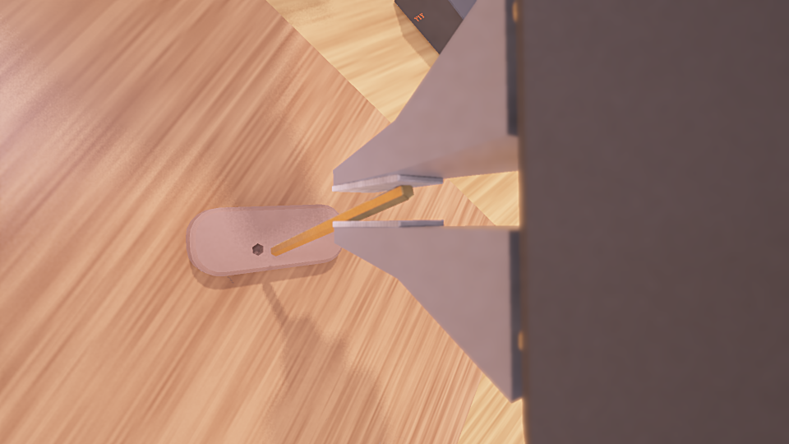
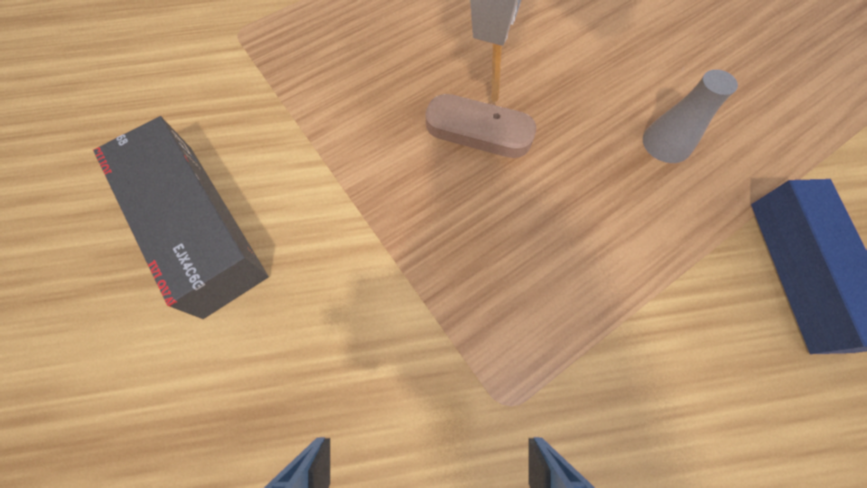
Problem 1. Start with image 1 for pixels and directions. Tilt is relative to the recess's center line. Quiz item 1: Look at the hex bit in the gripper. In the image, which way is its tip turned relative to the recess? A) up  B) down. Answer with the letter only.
B
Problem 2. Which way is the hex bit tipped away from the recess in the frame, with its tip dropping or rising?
dropping
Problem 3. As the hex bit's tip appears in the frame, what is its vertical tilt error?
Tip tilted down
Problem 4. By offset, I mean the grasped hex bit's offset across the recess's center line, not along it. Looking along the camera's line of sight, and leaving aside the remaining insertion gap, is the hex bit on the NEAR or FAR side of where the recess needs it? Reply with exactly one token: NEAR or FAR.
FAR
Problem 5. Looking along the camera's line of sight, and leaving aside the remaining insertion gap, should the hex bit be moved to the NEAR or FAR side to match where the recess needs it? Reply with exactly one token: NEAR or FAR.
NEAR
